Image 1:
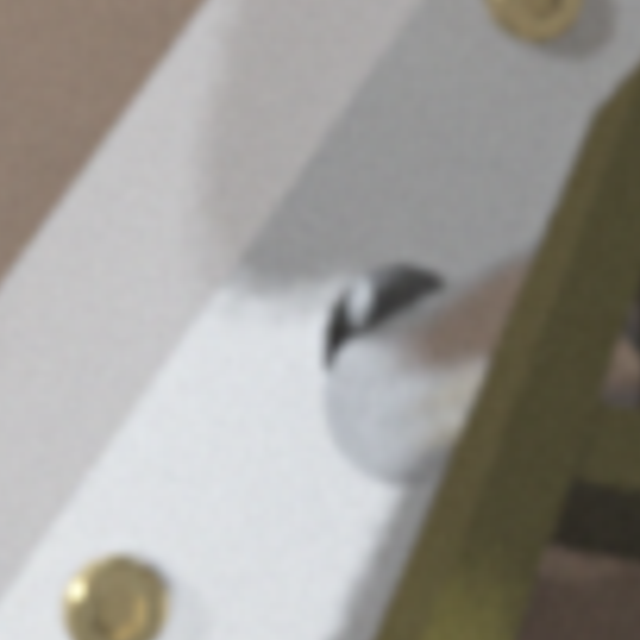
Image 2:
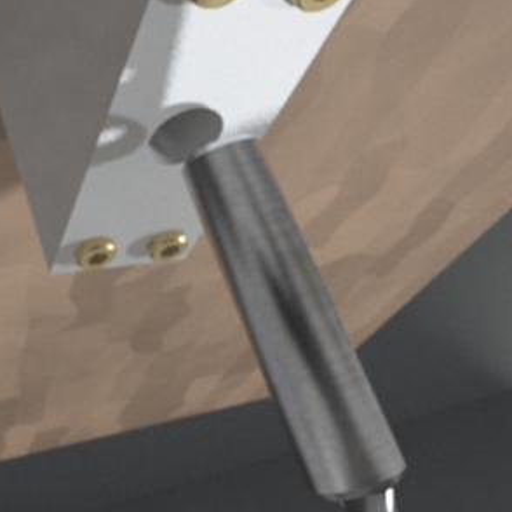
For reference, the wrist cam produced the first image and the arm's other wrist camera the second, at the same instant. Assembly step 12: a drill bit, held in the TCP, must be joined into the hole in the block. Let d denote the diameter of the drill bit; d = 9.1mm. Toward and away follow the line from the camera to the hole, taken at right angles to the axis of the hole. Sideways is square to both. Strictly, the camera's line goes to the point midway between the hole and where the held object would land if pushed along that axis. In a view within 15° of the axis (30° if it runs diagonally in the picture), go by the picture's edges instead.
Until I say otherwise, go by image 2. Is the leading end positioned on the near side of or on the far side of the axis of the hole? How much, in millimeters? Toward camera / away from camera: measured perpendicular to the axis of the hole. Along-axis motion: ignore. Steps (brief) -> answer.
Image 2: leading end at x=216, y=150, hole at x=185, y=137
Image 1: leading end at x=393, y=407, hole at x=398, y=344
Let g be the gap along the axis, d the offset away from image 2's camera, and s the offset to the right in image 2
s ≈ 2.4 mm
In image 2 it looks 2.9 mm out along the axis: 0.8 g + 0.6 d - 0.01 s = 2.9
In image 1 it looks 3.3 mm across the axis (down is positive): -0.85 d + 0.52 s = 3.3
Solving: g = 5.5 mm, d = -2.4 mm
=> 2.4 mm to the near side
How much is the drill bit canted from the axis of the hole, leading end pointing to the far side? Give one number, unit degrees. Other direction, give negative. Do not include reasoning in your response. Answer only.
-19
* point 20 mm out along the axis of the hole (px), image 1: x=525, y=407
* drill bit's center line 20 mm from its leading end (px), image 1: x=542, y=340
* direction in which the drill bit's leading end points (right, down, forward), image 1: [-0.39, 0.36, 0.85]
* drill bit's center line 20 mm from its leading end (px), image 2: x=290, y=324
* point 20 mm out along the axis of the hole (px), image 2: x=259, y=278
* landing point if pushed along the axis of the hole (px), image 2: x=198, y=116
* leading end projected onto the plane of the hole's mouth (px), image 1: x=363, y=390
